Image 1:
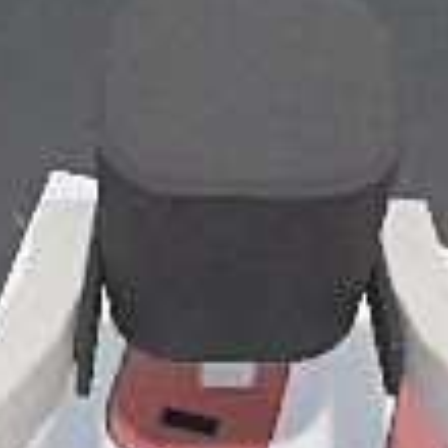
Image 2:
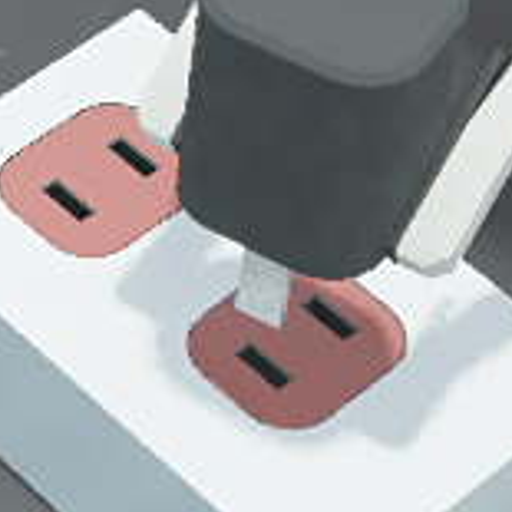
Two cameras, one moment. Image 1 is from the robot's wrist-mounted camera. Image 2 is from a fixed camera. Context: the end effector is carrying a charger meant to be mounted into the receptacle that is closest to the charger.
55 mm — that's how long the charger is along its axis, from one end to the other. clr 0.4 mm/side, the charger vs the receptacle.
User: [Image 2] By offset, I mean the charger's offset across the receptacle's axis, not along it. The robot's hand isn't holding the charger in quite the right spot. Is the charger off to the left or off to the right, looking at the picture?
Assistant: It's off to the left.
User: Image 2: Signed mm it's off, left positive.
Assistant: 3.5 mm
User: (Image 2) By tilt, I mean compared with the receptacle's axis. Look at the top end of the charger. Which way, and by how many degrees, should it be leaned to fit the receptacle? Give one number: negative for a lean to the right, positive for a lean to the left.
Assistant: -2.7°
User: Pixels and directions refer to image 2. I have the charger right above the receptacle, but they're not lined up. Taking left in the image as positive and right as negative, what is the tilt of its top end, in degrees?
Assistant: 2.7°
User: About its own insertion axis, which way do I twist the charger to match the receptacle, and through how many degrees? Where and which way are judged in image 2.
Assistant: Clockwise, through 14.2 degrees.
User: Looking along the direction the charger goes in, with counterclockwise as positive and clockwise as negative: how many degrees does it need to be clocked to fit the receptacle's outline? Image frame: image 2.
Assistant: -14.2°
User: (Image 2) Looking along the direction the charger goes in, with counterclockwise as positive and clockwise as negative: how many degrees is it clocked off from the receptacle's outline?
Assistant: 14.2°
